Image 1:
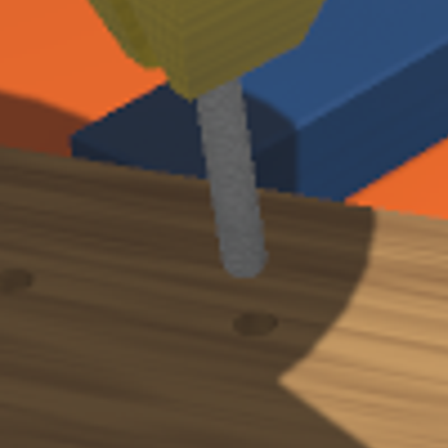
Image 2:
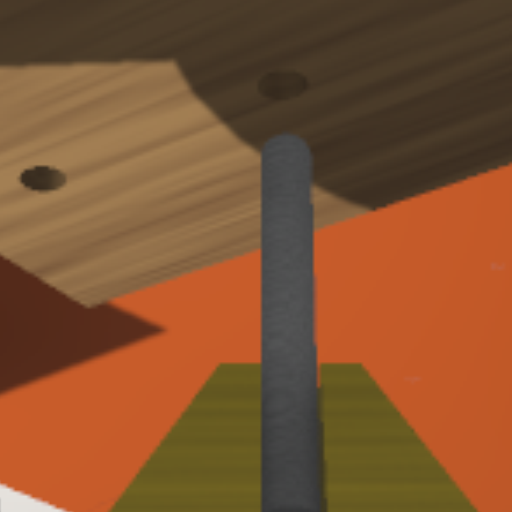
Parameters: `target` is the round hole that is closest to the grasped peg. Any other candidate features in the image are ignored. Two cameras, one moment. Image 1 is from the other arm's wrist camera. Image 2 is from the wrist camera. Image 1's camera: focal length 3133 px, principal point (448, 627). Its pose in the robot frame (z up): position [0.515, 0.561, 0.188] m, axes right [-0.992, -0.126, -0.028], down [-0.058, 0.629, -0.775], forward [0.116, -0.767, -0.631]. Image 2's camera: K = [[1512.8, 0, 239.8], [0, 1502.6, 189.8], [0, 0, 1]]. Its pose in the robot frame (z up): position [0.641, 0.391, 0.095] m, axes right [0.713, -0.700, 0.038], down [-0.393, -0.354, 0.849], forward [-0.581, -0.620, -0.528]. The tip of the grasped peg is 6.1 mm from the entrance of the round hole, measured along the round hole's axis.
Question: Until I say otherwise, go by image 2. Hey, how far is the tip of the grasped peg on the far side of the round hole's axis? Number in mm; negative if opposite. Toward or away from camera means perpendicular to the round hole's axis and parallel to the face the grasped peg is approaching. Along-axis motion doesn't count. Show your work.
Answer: Image 2: leading end at (285, 139), round hole at (282, 85)
Image 1: leading end at (246, 273), round hole at (255, 324)
Let g be the gap along the axis, d the offset away from image 2's camera, and s the offset to the right in image 2
s ≈ 0.0 mm
In image 2 it looks 4.6 mm out along the axis: 0.81 g + 0.58 d = 4.6
In image 1 it looks -0.5 mm across the axis (right is positive): 0.8 d - 0.6 s = -0.5
Solving: g = 6.1 mm, d = -0.6 mm
Answer: -0.6
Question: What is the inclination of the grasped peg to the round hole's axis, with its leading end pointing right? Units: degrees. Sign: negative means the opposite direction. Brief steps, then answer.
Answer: Leading end at (285, 139)
30 mm back along its center line: (289, 458)
If it were straight, that would be at (307, 475)
The difference has a component of 17.0 px left
At about 13.7 px/mm, that's 17.0 / 13.7 = 1.2 mm
Its tail end leans asin(1.2 / 30) = 2° that way, so its leading end points right
Answer: 2
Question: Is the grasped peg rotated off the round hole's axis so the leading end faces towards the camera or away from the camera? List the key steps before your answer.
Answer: If it were straight, the grasped peg would be seen about 56° from end-on
It's seen about 50° from end-on
Its tail end leans 56 - 50 = 6° towards the camera, so its leading end points away from the camera
Answer: Away
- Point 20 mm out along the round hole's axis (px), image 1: (241, 144)
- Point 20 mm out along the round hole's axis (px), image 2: (295, 287)
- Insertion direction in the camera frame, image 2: [-0.04, -0.85, 0.53]
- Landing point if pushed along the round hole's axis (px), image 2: (282, 81)
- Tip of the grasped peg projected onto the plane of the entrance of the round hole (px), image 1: (250, 326)
